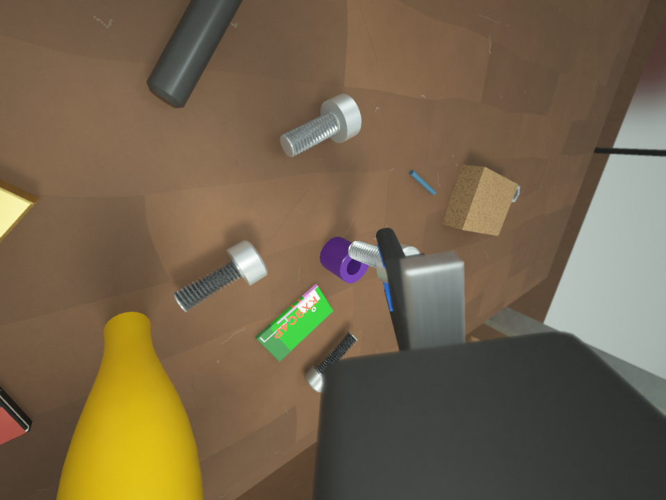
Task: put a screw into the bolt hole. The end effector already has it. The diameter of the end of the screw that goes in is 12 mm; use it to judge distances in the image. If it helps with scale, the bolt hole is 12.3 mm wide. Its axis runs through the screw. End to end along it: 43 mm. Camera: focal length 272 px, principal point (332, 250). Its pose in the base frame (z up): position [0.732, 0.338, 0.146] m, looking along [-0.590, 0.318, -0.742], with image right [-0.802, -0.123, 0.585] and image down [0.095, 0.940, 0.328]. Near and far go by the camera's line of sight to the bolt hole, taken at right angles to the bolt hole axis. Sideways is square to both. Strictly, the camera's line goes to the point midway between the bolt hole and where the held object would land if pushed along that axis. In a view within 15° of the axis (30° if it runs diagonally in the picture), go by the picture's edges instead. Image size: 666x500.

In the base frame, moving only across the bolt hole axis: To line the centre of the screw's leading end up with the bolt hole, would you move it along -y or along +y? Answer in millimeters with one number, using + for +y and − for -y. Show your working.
Move down in the image ≈ 9.9 mm, along [0.46, 0.89, 0.00]
Move farther from the camera ≈ 9.2 mm, along [-0.89, 0.46, 0.00]
y: 9.9 × 0.89 + 9.2 × 0.46 = 13.0 mm
=> 13.0
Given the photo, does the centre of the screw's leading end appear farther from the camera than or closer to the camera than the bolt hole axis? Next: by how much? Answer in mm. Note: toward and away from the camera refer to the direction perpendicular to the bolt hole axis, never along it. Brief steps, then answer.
Tip at (355, 249), bolt hole at (354, 266)
Gap along the axis ≈ 2.4 mm
Pushed straight in, it lands at (352, 248)
Its miss has a component of 9.7 px closer to the camera
Scale that way ≈ 1.06 px/mm
Offset = 9.7 / 1.06 = 9.2 mm
=> Closer, 9.2 mm
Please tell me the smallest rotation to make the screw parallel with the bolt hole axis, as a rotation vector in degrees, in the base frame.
[-6, -2, 0]
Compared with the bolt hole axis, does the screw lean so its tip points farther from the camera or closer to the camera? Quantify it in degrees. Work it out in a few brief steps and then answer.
If it were straight, the screw would be seen about 46° from end-on
It's seen about 42° from end-on
Its tail end leans 46 - 42 = 4° closer to the camera, so its tip points farther from the camera
=> Farther, 4°
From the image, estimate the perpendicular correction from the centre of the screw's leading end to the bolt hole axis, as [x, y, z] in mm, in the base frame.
[-3.6, 13.1, 0.0]
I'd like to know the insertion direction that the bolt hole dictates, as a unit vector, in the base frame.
[0.00, 0.00, -1.00]
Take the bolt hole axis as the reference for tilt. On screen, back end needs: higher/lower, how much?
Lower, 4°
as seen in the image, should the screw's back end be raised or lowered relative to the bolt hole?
it should be lowered.
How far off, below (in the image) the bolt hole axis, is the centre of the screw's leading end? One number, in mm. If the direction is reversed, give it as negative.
-9.9
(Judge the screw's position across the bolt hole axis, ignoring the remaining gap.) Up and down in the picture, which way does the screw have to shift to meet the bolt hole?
Down
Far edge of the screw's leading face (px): (361, 252)
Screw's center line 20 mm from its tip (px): (377, 257)
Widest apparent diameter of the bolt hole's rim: 19 px
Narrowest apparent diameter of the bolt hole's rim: 13 px
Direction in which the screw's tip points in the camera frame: [-0.56, -0.23, 0.80]
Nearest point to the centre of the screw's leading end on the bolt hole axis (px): (356, 267)
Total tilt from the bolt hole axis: 7°
